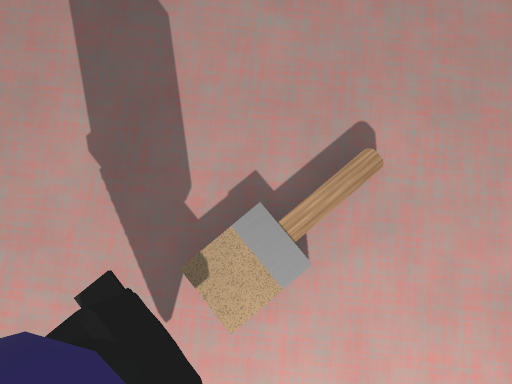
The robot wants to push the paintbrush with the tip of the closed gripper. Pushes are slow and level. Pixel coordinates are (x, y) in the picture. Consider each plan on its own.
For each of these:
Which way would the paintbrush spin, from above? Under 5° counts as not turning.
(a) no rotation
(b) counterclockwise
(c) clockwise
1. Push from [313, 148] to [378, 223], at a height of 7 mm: c
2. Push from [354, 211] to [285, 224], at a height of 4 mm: b
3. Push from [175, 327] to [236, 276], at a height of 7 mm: a
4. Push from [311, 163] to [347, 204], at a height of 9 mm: c
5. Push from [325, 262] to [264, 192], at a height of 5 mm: b
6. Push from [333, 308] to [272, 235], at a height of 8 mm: a
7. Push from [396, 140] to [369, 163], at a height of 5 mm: a
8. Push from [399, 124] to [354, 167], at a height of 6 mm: a
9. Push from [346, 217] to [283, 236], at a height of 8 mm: b
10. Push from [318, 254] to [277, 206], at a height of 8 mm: b
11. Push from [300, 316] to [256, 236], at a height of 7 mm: c
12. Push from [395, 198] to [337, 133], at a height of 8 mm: b
